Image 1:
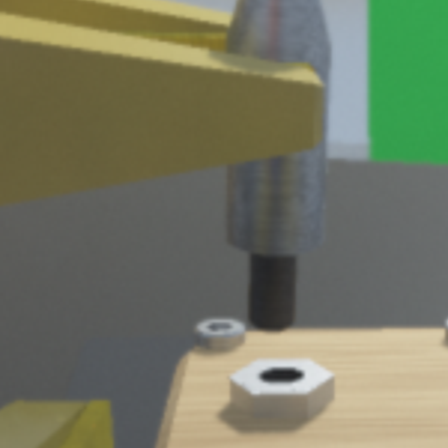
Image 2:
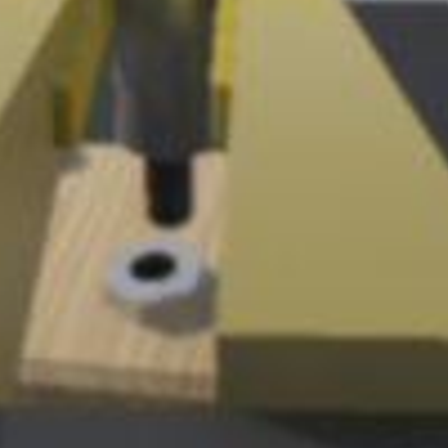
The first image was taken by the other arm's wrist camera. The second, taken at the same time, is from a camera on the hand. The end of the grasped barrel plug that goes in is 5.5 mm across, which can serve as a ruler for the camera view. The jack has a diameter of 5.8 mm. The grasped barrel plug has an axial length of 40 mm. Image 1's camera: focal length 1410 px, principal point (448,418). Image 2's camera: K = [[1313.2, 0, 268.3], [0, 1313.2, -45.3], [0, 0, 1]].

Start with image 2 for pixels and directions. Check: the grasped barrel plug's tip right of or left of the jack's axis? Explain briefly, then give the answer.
Bottom at (169,220), jack at (153,267)
Gap along the axis ≈ 7.3 mm
Pushed straight in, it lands at (174,274)
Its miss has a component of 20.6 px right
Scale that way ≈ 8.81 px/mm
Offset = 20.6 / 8.81 = 2.3 mm
So: right

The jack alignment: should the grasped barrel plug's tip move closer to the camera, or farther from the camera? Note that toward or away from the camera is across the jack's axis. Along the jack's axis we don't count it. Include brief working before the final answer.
Image 2: bottom at (169,220), jack at (153,267)
Image 1: bottom at (271,326), jack at (281,375)
Let g be the gap along the axis, d the offset away from image 2's camera, and s the offset to the right in image 2
s ≈ 2.3 mm
In image 2 it looks 4.8 mm out along the axis: 0.79 g + 0.61 d - 0.01 s = 4.8
In image 1 it looks -1.0 mm across the axis (right is positive): 0.96 d + 0.27 s = -1.0
Solving: g = 7.4 mm, d = -1.7 mm
So: farther

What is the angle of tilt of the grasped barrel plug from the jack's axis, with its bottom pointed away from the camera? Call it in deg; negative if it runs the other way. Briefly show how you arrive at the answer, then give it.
Bottom at (169,220)
20 mm back along its center line: (168,59)
If it were straight, that would be at (154,64)
The difference has a component of 3.9 px farther from the camera
At about 4.63 px/mm, that's 3.9 / 4.63 = 0.8 mm
Its tail end leans asin(0.8 / 20) = 2° that way, so its bottom points closer to the camera
So: -2

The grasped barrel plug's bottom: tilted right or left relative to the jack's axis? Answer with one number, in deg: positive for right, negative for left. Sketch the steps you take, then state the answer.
Bottom at (169,220)
20 mm back along its center line: (168,59)
If it were straight, that would be at (154,64)
The difference has a component of 14.4 px right
At about 9.53 px/mm, that's 14.4 / 9.53 = 1.5 mm
Its tail end leans asin(1.5 / 20) = 4° that way, so its bottom points left
So: -4
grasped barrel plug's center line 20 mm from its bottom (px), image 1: (275,161)
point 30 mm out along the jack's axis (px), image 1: (272,129)
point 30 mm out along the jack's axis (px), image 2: (129,36)
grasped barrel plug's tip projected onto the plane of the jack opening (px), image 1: (273,384)
